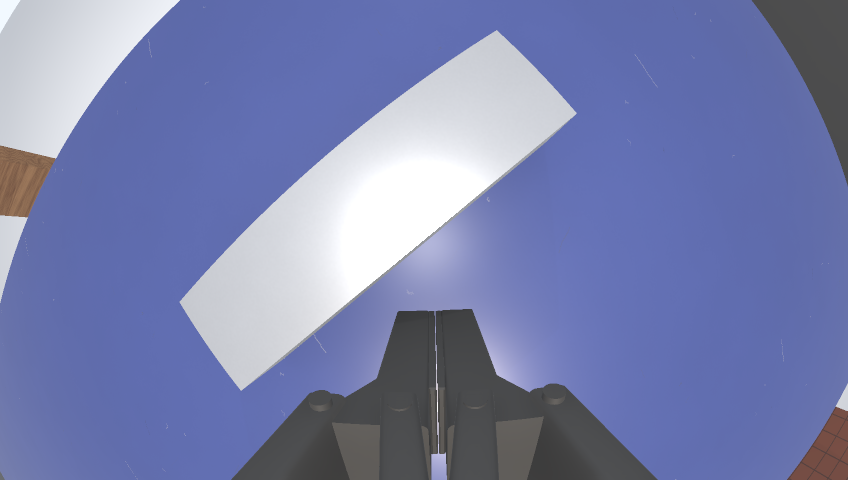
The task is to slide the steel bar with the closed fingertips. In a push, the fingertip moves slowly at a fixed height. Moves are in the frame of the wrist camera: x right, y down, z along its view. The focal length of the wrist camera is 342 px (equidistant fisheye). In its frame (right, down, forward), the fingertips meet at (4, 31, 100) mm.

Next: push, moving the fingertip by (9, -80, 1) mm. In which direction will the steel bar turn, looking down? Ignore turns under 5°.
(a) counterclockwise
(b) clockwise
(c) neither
a

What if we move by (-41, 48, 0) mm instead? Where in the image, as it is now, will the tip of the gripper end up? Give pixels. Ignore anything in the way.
(318, 461)

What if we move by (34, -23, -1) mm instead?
(549, 266)

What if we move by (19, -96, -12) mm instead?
(499, 25)
